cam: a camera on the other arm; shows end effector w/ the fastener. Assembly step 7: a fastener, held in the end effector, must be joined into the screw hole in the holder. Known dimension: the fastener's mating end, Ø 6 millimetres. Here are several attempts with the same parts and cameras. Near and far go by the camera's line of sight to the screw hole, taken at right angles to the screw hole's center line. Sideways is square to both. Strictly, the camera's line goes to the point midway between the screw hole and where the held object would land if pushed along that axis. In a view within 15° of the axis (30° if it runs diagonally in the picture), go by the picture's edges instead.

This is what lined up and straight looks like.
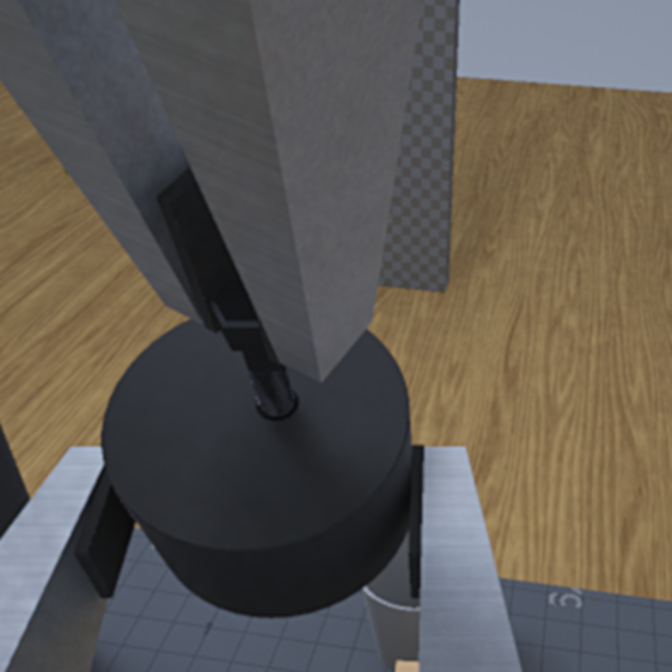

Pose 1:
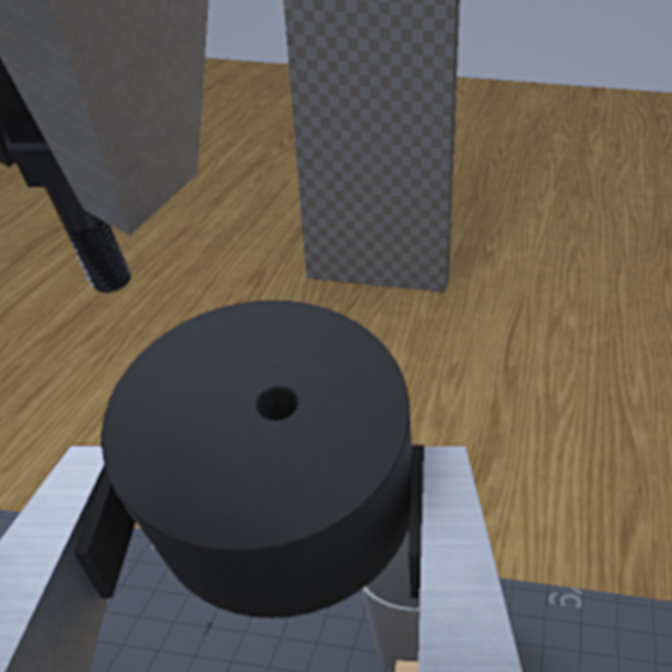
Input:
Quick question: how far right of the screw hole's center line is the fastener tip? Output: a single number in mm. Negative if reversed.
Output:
-16.6
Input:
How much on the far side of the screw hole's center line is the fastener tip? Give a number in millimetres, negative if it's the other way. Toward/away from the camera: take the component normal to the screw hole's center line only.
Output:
14.2
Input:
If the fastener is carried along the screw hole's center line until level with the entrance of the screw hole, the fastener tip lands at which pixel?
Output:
[158, 375]

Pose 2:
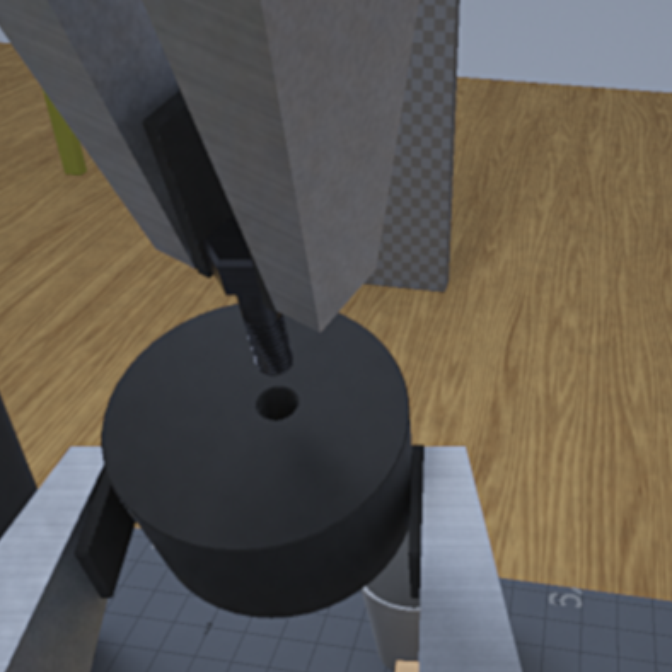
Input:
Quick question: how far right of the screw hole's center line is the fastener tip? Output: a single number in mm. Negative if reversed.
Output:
1.5
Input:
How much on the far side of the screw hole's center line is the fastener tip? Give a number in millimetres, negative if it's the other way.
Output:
0.0
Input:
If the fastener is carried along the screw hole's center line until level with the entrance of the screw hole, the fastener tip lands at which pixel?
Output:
[286, 401]

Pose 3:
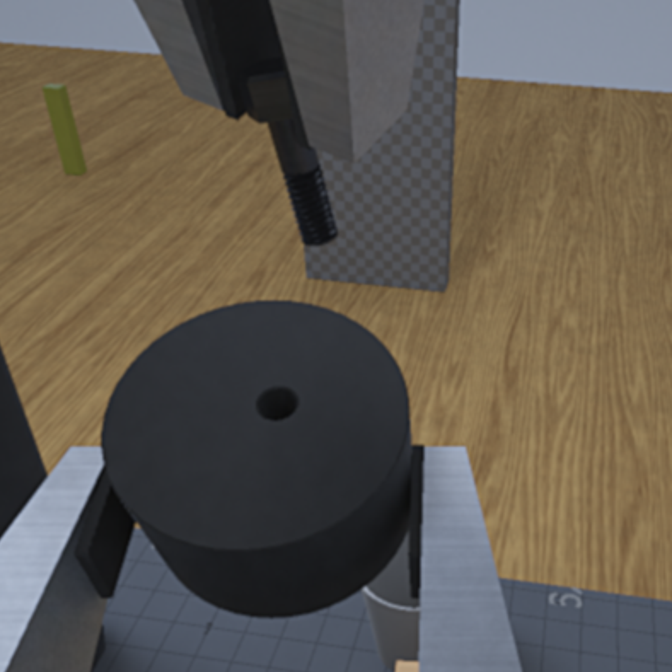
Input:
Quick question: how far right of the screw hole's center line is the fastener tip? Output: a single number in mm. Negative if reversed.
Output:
12.6
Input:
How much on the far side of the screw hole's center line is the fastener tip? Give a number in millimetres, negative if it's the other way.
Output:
12.2
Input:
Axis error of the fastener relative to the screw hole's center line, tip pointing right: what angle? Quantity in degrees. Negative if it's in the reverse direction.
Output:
4
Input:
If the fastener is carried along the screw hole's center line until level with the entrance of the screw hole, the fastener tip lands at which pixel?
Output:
[337, 334]

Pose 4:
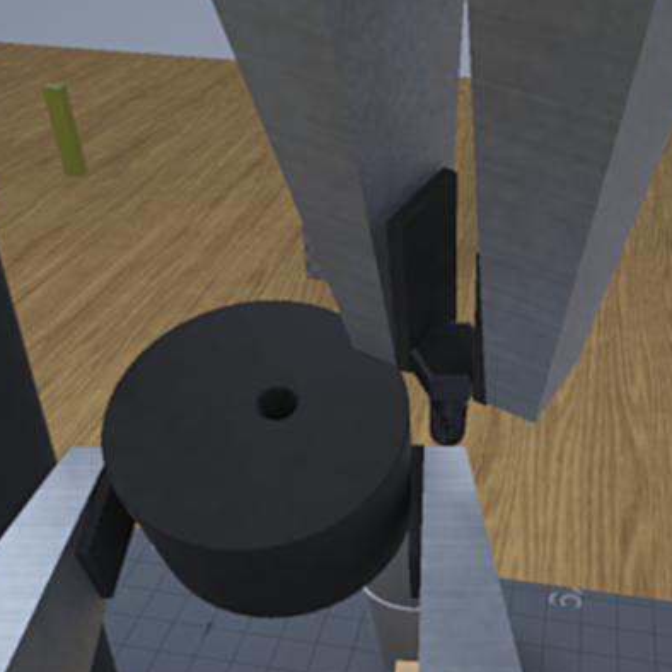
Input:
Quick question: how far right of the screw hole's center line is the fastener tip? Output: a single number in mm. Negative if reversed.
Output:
26.9
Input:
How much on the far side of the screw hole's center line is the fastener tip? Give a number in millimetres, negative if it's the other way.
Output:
-12.1
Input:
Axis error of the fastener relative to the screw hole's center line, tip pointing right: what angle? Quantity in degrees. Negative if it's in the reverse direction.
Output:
1
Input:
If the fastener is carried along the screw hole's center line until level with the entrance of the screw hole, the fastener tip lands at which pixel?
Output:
[447, 439]

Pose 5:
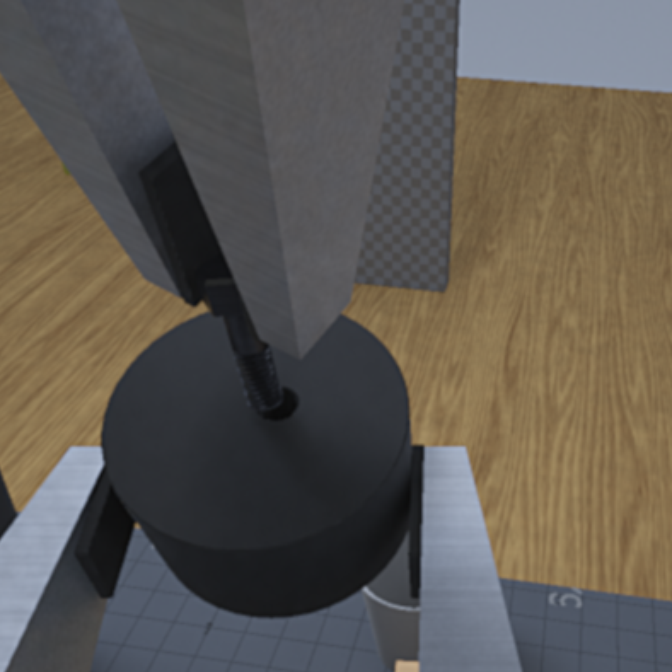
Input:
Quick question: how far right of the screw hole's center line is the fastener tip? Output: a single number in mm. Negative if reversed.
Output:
-1.7
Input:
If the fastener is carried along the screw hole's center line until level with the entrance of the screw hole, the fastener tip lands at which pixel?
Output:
[267, 404]

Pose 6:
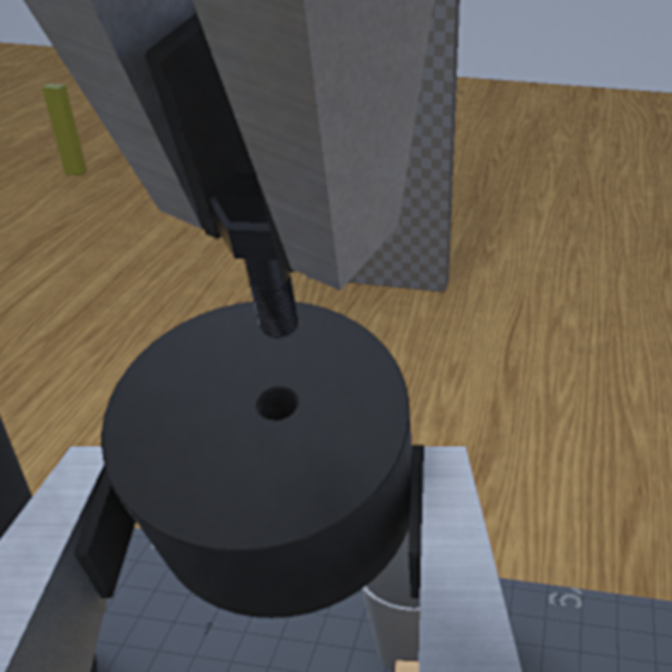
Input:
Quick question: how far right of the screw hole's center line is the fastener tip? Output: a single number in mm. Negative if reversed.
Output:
3.7
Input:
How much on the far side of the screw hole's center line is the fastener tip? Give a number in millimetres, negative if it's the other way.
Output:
0.1
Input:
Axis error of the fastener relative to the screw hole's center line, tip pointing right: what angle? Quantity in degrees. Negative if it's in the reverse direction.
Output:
-2
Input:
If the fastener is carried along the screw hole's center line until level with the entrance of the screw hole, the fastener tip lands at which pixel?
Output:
[298, 397]

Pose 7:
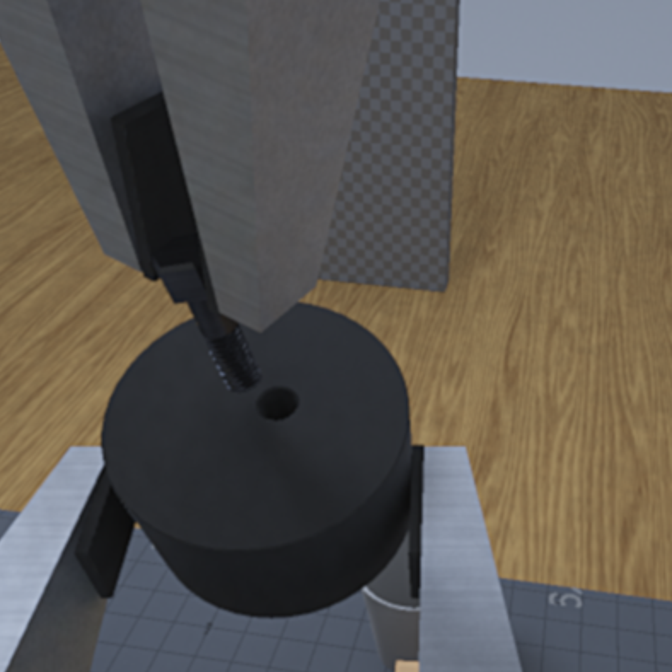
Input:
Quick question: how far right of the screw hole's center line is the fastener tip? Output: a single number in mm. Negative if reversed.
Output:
-3.9
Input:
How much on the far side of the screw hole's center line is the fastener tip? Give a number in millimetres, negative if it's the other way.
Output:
2.6
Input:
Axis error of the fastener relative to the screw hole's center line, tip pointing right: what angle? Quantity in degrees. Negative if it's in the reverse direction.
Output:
5
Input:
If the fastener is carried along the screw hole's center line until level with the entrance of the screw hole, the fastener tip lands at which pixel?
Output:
[251, 398]
